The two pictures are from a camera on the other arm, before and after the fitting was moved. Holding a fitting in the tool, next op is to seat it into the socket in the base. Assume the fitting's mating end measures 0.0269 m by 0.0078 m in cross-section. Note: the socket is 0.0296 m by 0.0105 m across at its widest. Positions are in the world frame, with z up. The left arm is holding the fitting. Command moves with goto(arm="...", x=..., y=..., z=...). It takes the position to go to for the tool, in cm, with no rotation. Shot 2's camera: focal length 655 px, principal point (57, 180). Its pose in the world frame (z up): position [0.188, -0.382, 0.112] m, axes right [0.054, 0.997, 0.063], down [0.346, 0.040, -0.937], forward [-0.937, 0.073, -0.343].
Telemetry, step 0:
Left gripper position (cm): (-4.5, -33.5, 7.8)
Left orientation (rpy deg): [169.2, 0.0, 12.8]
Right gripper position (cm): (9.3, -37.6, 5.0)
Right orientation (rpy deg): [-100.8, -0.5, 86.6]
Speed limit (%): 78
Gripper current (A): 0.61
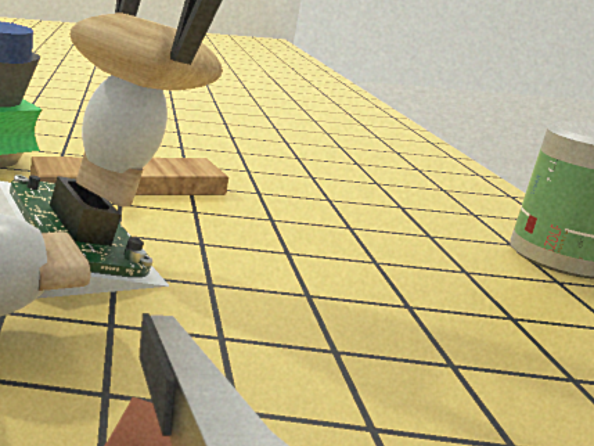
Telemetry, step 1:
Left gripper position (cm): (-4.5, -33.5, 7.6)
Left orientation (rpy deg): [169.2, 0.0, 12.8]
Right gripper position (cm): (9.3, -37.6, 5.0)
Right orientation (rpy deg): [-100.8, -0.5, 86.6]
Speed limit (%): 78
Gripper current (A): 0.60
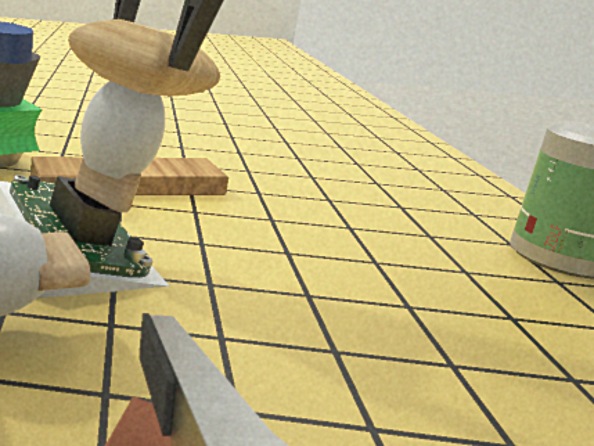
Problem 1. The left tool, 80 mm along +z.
goto(arm="left", x=-4.5, y=-33.5, z=15.6)
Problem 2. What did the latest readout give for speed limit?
78%
